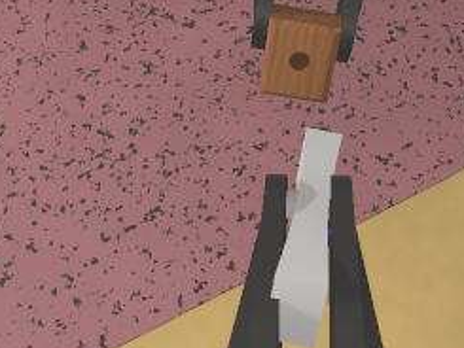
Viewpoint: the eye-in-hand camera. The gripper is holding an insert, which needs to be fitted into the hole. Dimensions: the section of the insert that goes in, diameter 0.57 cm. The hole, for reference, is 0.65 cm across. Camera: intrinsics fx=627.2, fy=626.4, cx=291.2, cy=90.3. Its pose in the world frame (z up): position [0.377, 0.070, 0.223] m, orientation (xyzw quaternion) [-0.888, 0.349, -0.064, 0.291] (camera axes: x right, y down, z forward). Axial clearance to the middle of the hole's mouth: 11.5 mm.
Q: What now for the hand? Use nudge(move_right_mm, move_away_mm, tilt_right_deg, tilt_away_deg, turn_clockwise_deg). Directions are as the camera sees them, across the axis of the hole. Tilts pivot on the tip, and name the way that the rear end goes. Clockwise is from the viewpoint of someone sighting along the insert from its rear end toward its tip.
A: nudge(-7.6, -19.1, 5, 1, 0)
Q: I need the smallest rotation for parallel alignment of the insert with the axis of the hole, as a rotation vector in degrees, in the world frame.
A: [3, 1, 4]
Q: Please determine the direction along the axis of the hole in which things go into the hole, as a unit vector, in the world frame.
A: [0.56, 0.65, -0.52]
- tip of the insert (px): (322, 132)
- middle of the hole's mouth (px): (299, 61)
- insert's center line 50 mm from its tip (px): (307, 229)
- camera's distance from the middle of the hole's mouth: 19.6 cm
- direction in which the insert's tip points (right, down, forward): [0.12, -0.40, 0.91]
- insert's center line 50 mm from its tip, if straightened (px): (325, 233)
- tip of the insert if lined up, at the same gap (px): (298, 75)
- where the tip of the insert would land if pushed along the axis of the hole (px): (322, 115)
